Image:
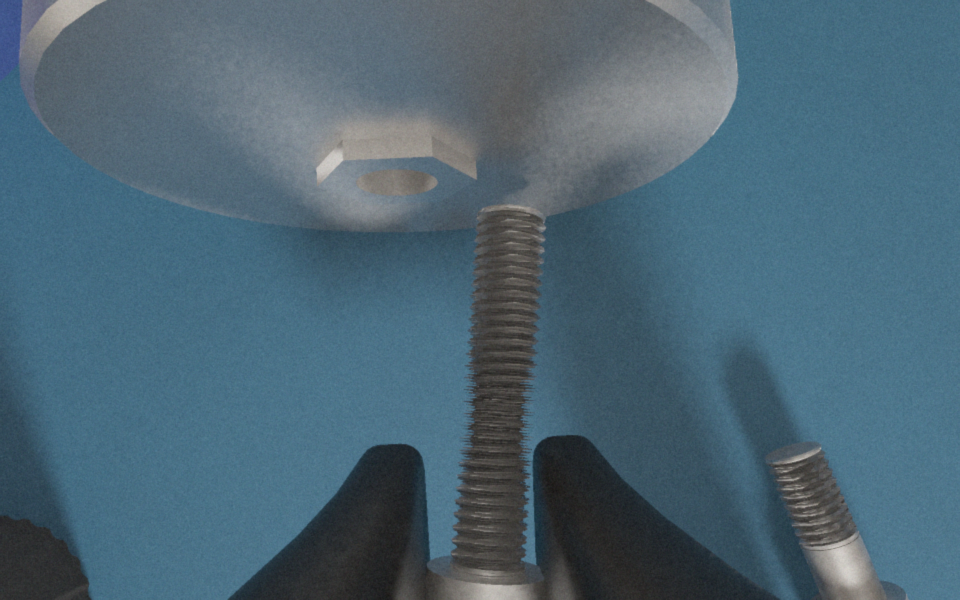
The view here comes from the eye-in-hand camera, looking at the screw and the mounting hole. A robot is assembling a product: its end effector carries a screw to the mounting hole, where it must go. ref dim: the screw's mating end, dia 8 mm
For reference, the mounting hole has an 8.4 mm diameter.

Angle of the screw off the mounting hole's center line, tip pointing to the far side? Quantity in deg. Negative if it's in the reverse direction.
2
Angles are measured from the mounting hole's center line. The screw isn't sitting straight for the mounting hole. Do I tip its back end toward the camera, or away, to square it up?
Away
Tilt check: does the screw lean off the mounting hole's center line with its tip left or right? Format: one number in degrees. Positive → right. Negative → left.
7
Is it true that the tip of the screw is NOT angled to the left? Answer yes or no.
yes
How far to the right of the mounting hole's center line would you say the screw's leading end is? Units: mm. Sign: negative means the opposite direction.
12.2
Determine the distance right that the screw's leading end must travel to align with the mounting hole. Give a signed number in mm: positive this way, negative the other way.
-12.2
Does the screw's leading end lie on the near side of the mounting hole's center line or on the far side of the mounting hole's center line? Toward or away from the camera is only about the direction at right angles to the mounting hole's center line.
far side
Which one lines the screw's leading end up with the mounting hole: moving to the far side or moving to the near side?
near side
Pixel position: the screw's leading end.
(511, 215)
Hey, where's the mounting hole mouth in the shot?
(397, 183)
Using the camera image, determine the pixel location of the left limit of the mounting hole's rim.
(356, 184)
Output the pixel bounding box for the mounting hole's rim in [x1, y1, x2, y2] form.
[355, 169, 437, 195]
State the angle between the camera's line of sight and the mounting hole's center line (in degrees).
71
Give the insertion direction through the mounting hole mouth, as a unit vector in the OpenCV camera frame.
[-0.05, -0.99, 0.14]
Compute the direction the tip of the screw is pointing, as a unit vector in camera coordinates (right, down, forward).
[0.07, -0.98, 0.18]
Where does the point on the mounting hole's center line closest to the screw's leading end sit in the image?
(397, 205)
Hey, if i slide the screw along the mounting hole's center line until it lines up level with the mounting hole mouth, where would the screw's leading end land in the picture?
(510, 194)
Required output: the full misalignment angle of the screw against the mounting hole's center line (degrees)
7
